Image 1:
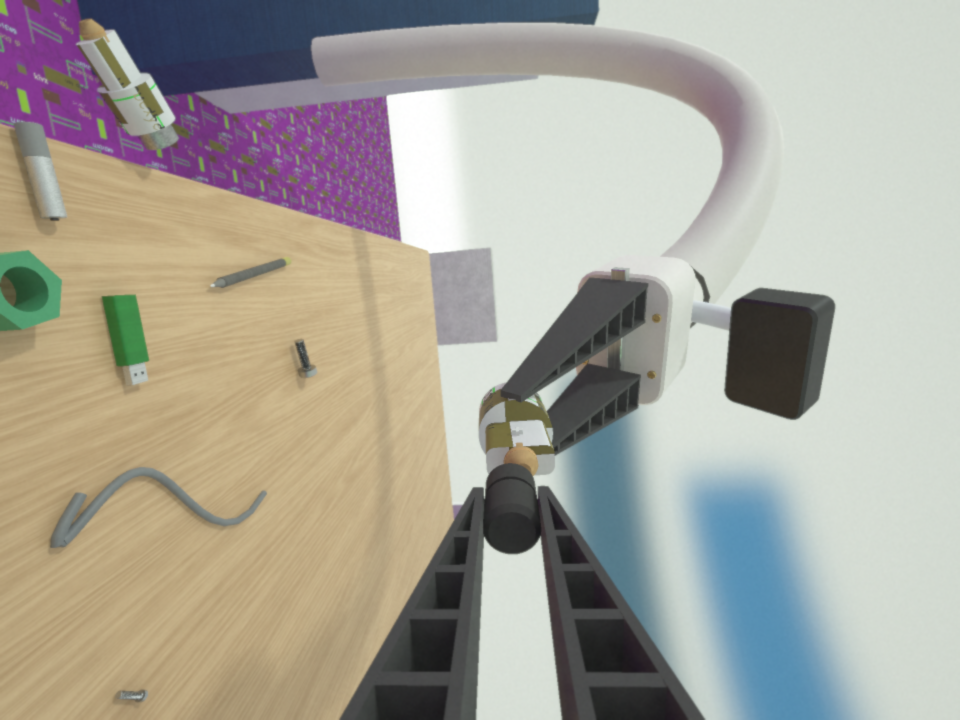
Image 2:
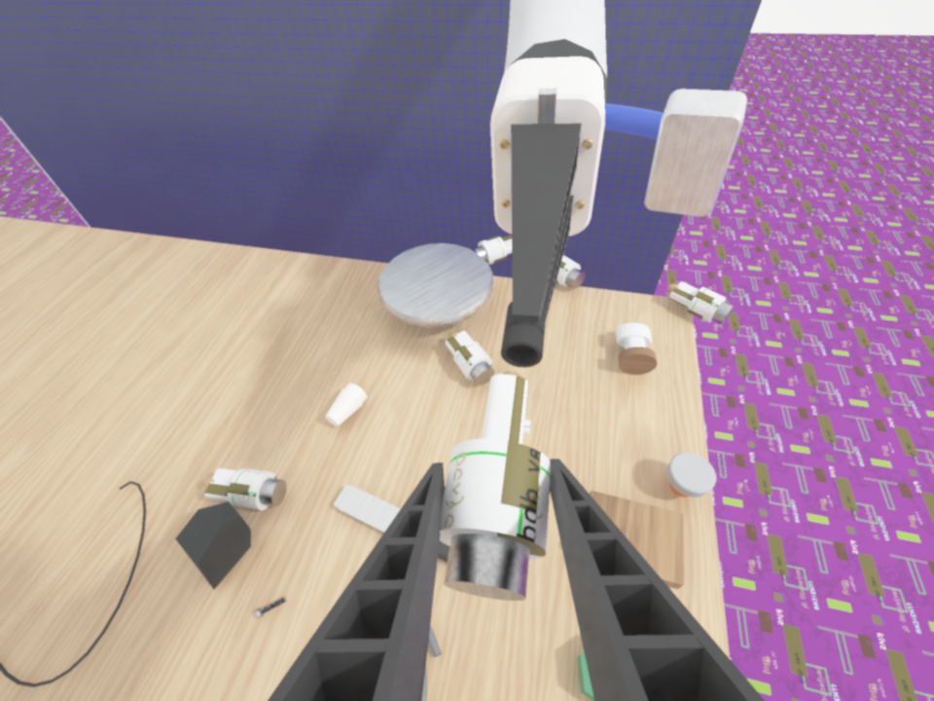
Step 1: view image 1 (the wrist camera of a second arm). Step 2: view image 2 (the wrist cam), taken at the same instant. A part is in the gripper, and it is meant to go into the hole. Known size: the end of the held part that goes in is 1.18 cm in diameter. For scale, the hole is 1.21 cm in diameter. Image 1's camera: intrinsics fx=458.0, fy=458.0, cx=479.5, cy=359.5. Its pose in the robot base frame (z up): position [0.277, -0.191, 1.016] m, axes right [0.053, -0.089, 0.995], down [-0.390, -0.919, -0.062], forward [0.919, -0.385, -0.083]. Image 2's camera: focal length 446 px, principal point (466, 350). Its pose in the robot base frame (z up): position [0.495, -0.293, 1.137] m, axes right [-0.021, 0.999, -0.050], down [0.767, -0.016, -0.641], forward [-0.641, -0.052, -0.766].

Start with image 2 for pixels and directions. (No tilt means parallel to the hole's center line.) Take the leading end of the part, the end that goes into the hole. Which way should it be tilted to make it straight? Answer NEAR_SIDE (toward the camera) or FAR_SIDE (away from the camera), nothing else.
FAR_SIDE
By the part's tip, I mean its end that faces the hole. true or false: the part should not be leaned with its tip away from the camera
false
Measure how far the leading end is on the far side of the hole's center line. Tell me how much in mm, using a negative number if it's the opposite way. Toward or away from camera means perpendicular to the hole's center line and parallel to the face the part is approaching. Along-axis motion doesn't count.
-4.0
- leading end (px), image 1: (522, 471)
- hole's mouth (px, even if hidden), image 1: (510, 485)
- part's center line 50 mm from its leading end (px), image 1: (512, 416)
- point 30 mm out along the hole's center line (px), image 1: (508, 443)
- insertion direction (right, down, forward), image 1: [-0.04, 0.25, -0.97]
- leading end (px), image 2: (511, 376)
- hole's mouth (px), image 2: (521, 355)
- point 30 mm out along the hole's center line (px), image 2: (512, 428)
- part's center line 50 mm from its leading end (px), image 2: (492, 528)
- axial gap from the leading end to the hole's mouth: 12.4 mm
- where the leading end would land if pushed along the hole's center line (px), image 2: (515, 347)
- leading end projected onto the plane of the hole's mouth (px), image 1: (524, 491)
